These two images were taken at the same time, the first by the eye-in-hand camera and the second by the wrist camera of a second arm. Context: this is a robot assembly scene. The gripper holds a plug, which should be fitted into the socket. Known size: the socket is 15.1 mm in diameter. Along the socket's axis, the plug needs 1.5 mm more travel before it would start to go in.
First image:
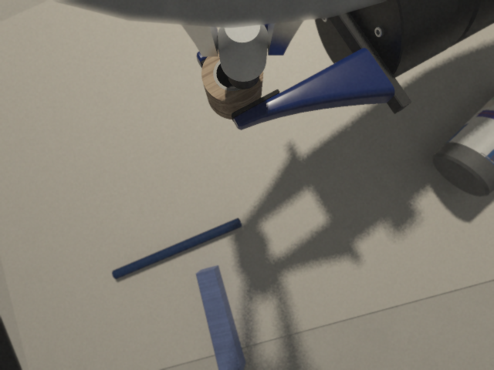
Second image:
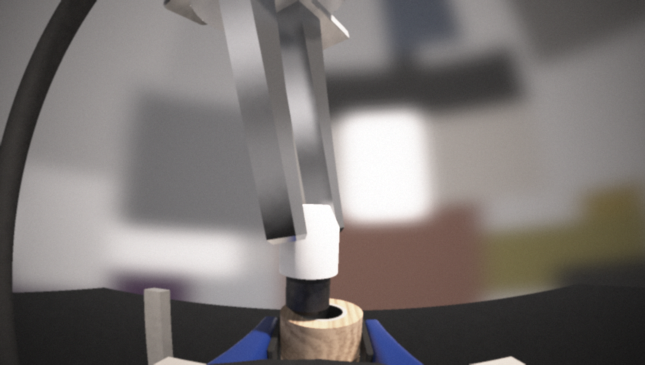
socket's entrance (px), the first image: (232, 73)
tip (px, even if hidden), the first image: (243, 76)
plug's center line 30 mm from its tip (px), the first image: (242, 36)
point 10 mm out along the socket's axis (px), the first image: (231, 61)
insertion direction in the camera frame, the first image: [0.00, 0.16, 0.99]
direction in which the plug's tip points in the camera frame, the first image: [0.00, 0.16, 0.99]
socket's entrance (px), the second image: (321, 311)
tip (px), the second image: (307, 310)
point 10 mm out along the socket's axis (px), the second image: (322, 284)
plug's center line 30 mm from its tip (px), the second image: (309, 223)
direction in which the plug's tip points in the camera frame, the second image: [-0.03, 1.00, -0.02]
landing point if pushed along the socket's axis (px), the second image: (307, 314)
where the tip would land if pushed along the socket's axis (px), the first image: (243, 78)
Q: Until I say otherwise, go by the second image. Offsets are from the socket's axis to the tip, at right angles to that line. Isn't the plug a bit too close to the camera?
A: Yes
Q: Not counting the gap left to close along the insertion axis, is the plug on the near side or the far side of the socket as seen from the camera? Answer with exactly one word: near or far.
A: near
